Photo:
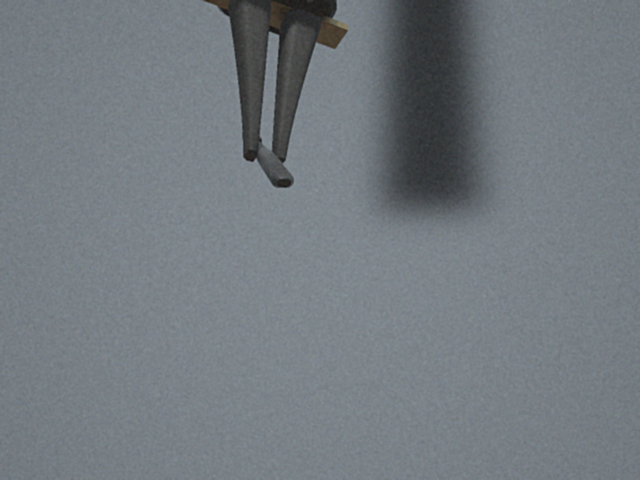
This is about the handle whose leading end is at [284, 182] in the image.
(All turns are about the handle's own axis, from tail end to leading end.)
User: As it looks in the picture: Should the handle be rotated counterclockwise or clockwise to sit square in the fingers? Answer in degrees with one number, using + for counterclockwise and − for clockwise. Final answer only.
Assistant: -14

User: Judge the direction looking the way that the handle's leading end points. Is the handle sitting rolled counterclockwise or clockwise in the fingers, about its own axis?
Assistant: Clockwise
